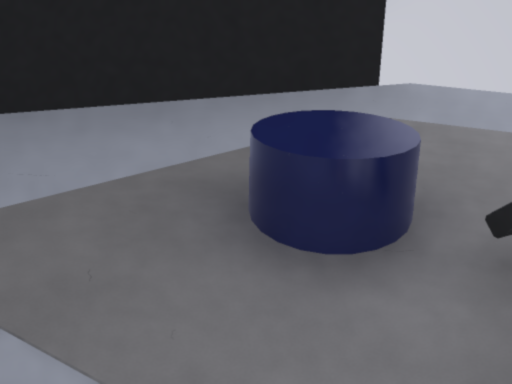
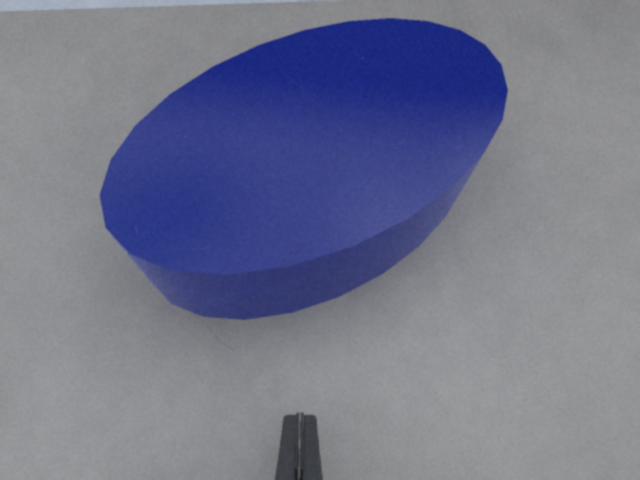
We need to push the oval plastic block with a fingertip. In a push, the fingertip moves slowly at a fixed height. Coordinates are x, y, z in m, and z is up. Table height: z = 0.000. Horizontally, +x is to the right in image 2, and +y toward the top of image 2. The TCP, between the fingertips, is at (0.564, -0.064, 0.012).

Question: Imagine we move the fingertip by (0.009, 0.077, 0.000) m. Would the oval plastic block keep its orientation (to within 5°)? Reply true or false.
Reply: true
